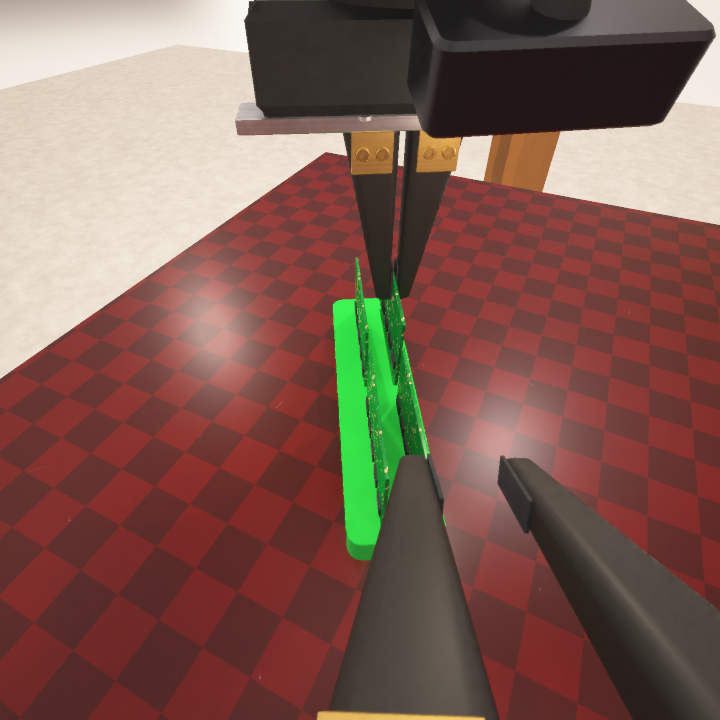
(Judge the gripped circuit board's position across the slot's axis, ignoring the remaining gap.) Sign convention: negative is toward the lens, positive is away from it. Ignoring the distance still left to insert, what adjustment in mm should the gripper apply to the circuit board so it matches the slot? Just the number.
9

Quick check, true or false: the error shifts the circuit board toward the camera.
True

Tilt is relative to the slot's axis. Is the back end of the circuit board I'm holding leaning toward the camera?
Yes.

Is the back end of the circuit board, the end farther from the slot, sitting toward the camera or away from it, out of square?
Toward the camera

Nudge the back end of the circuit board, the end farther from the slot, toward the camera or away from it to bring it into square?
Away from it
